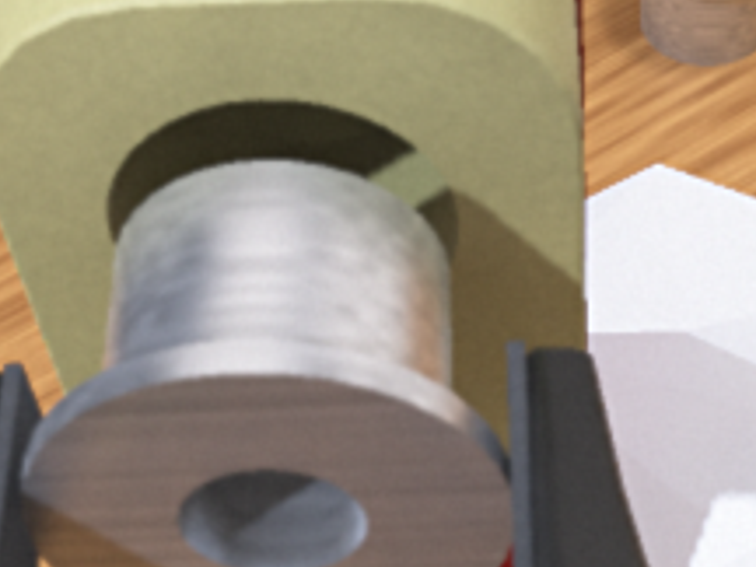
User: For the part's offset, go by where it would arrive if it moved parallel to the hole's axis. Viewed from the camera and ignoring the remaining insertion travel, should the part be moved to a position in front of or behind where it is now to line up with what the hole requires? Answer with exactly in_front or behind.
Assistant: behind
